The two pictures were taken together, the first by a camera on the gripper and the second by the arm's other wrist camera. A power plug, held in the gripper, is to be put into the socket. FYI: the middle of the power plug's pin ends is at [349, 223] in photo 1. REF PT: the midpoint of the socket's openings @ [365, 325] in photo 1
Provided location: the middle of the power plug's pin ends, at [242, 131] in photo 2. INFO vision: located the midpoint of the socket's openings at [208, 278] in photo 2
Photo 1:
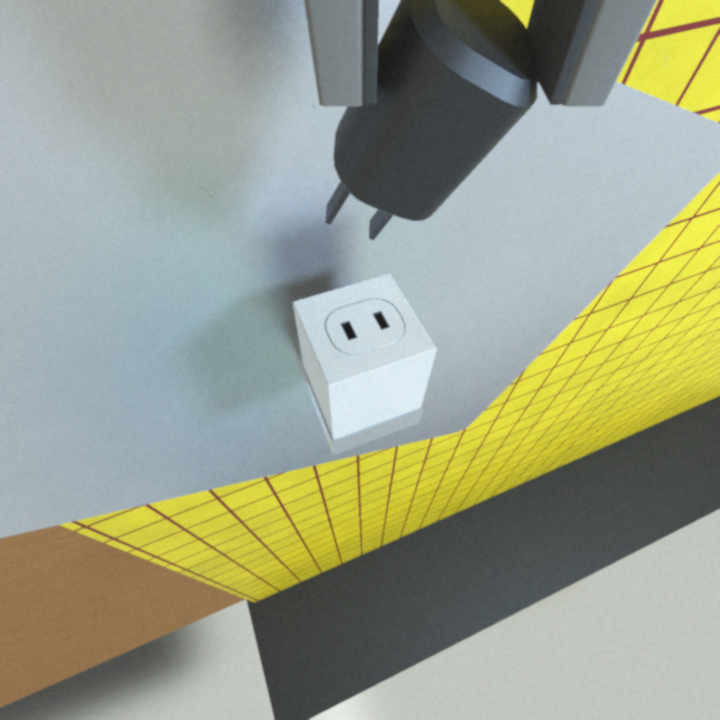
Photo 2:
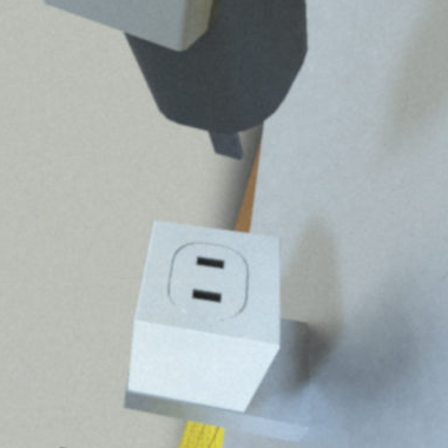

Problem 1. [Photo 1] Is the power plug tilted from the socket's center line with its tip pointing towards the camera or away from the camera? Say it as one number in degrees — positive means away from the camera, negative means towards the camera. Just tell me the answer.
10
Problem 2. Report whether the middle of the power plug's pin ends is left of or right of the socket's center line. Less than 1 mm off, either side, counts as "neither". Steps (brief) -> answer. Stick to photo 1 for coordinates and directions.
Tip at [349, 223], socket at [365, 325]
Gap along the axis ≈ 47.7 mm
Pushed straight in, it lands at [350, 331]
Its miss has a component of 14.1 px left
Scale that way ≈ 2.77 px/mm
Offset = 14.1 / 2.77 = 5.1 mm
=> left
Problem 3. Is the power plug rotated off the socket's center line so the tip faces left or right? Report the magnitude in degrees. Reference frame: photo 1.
left, 26°
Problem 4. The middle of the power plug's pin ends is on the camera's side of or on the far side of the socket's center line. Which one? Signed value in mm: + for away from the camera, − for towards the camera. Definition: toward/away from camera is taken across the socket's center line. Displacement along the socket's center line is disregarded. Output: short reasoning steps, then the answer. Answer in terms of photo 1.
Photo 1: tip at [349, 223], socket at [365, 325]
Photo 2: tip at [242, 131], socket at [208, 278]
Let g be the gap along the axis, d the offset away from photo 1's camera, and s the offset to the right in photo 1
s ≈ -5.1 mm
In photo 1 it looks 27.1 mm out along the axis: 0.62 g + 0.78 d + 0.02 s = 27.1
In photo 2 it looks 34.5 mm out along the axis: 0.63 g - 0.21 d - 0.75 s = 34.5
Solving: g = 47.7 mm, d = -3.0 mm
=> -3.0
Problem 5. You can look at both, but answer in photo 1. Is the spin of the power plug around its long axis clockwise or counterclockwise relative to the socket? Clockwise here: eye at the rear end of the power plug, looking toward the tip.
clockwise
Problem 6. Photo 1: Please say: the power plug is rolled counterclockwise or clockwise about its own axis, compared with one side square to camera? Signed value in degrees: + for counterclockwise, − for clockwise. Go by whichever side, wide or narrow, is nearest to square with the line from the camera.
23
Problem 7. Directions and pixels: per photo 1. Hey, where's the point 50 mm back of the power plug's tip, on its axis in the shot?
[470, 47]
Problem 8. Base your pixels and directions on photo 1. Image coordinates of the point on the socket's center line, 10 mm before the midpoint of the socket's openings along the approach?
[365, 307]
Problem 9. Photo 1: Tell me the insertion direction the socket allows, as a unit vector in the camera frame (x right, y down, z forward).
[-0.01, 0.56, 0.83]
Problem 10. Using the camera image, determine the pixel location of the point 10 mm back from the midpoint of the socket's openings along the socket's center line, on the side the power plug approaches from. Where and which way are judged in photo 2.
[214, 257]
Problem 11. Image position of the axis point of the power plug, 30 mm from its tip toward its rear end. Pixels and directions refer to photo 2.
[218, 34]
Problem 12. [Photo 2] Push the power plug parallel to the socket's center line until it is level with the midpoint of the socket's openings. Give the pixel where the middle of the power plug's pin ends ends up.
[207, 263]
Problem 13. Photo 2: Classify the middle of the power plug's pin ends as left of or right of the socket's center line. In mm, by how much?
left, 1.4 mm
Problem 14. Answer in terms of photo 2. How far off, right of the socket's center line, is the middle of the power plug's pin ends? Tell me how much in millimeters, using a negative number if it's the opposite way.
-1.4
